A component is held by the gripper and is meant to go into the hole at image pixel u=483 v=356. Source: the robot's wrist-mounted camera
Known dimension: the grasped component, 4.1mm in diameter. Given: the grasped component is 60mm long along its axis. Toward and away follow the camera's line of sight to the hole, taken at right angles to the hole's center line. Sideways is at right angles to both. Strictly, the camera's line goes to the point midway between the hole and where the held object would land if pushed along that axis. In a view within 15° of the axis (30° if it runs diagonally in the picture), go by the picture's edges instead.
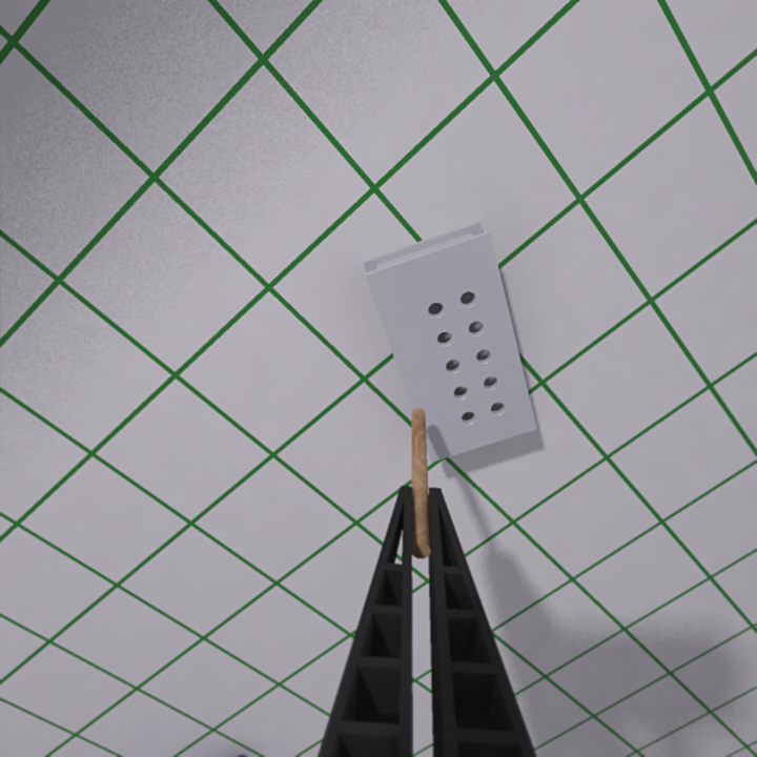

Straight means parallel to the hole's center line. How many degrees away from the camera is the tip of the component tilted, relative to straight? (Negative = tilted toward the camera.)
4°

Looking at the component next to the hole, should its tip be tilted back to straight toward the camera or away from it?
Its tip should be tilted back toward the camera.

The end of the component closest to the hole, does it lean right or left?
It leans right.

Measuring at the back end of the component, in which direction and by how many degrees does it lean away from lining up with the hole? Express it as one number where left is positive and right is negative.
+6°

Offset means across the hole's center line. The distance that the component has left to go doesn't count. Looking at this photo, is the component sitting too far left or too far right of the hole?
It's sitting too far left.

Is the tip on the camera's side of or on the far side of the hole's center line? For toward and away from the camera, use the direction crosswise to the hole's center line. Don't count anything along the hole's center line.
Far side

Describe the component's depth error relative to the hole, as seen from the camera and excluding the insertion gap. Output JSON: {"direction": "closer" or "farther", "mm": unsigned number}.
{"direction": "farther", "mm": 5}
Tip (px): (418, 414)
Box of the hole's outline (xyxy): [476, 350, 490, 363]
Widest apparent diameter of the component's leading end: 14 px
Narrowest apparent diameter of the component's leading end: 12 px
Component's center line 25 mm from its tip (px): (419, 459)
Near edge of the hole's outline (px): (481, 350)
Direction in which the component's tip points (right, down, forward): [0.05, -0.43, 0.90]
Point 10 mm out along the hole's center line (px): (491, 371)
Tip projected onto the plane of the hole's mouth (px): (414, 397)
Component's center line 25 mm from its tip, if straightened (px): (431, 461)
